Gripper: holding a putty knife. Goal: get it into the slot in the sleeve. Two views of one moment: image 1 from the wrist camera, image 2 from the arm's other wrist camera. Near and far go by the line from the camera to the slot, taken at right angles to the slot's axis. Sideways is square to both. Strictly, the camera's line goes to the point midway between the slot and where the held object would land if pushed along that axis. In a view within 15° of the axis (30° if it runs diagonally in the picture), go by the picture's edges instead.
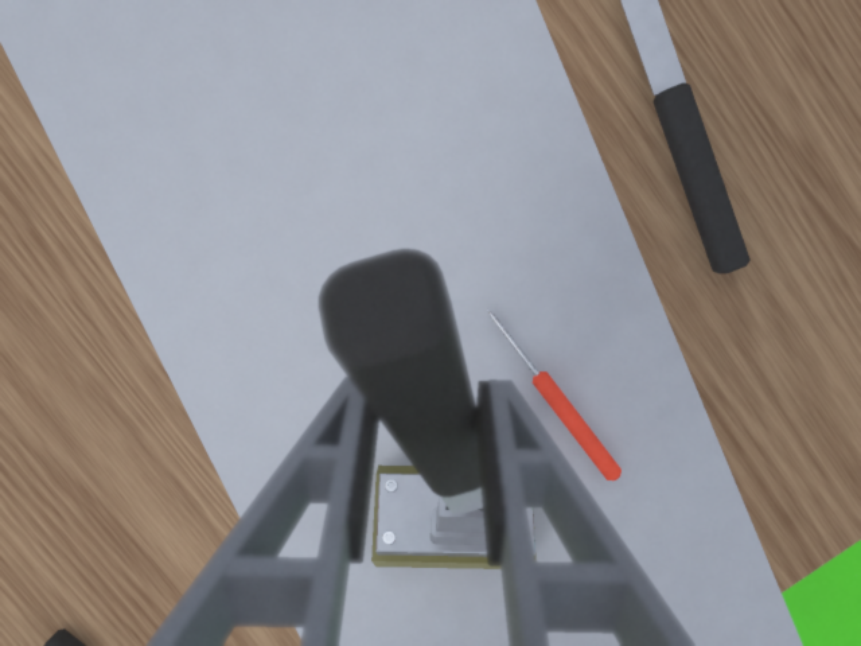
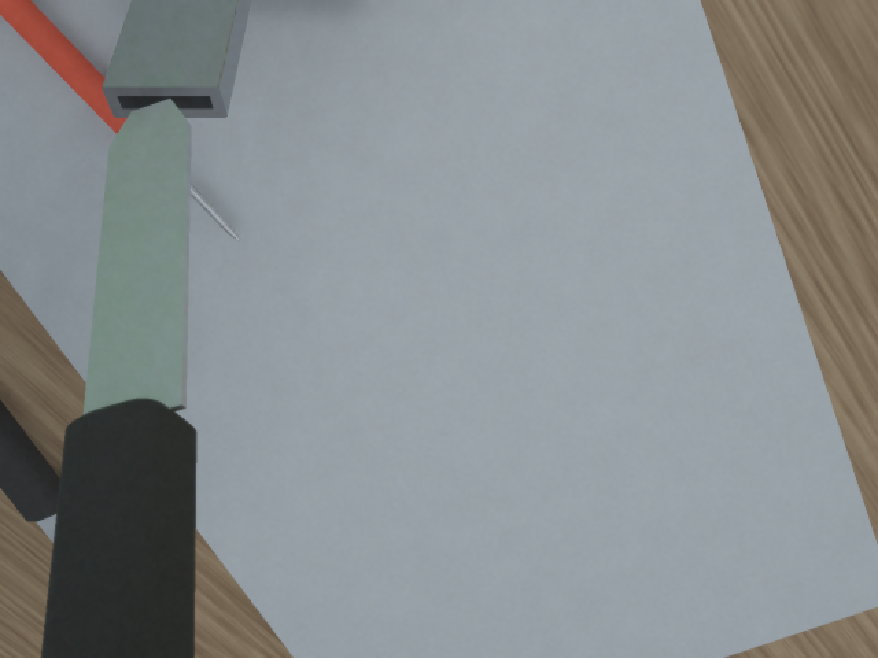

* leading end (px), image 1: [476, 509]
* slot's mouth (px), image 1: [470, 505]
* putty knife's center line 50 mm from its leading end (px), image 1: [462, 478]
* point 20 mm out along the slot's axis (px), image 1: [475, 495]
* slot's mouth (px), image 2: [165, 102]
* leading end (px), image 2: [151, 106]
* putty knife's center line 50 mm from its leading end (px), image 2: [138, 333]
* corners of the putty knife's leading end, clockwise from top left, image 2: [131, 111], [170, 98], [172, 100], [133, 113]
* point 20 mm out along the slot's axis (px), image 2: [144, 182]
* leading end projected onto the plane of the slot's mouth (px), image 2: [154, 96]
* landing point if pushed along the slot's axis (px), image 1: [475, 510]
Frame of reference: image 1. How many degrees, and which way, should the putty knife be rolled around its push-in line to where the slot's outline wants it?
15° clockwise.
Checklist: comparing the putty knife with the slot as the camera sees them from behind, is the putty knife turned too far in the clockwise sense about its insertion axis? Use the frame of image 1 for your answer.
No
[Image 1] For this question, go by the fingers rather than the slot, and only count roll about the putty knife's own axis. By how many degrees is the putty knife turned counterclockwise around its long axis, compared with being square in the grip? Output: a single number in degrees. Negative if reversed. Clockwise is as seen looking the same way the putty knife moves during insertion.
15
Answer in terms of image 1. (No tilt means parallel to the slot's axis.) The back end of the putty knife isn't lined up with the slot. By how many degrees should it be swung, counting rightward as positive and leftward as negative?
+9°
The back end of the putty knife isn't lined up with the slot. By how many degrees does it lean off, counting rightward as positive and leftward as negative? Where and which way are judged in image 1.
-9°
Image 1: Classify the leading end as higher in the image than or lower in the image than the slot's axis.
lower
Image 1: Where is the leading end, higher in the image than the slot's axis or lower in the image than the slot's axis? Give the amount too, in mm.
lower, 1 mm
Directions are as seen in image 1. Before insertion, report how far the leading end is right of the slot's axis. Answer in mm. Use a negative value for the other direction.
2
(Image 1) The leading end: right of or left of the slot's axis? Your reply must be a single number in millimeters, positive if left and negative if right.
-2
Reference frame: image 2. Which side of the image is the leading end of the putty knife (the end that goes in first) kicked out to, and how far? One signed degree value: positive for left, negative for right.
8°
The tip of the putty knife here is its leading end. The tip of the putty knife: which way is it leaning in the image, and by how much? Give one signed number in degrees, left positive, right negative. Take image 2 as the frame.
8°
